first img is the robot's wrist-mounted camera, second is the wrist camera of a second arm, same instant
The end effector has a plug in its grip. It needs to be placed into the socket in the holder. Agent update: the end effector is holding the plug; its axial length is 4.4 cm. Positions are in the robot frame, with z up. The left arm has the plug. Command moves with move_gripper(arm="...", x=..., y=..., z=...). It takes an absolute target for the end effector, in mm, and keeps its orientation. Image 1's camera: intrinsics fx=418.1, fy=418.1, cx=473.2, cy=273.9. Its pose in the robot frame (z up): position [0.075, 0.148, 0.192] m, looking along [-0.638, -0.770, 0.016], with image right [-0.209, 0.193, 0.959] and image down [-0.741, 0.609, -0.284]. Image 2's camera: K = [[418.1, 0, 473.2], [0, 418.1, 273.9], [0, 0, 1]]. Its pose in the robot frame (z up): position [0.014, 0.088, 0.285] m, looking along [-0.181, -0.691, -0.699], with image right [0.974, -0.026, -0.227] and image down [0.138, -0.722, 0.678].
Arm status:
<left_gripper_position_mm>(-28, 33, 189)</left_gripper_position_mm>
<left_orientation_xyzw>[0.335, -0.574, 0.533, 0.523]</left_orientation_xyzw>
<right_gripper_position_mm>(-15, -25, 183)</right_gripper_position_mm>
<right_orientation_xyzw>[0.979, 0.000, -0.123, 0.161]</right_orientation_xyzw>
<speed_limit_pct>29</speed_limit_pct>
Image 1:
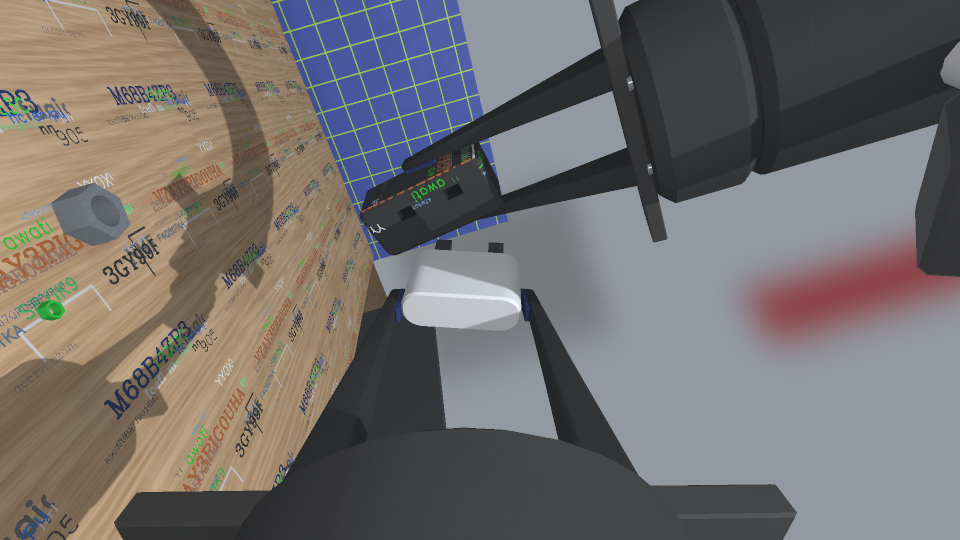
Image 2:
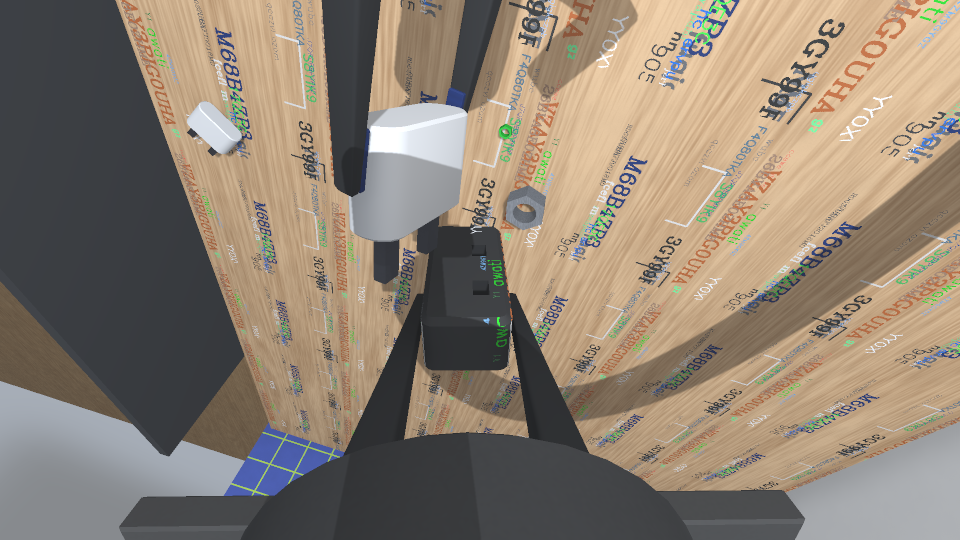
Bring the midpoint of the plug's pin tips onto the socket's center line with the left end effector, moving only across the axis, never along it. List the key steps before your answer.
Now at (-28, 33, 189)
Move by (20, -2, -13)
x: -28 + 20 = -8
y: 33 - 2 = 31
z: 189 - 13 = 176
Answer: move_gripper(arm="left", x=-8, y=31, z=176)
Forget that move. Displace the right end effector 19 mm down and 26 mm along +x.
move_gripper(arm="right", x=11, y=-25, z=164)
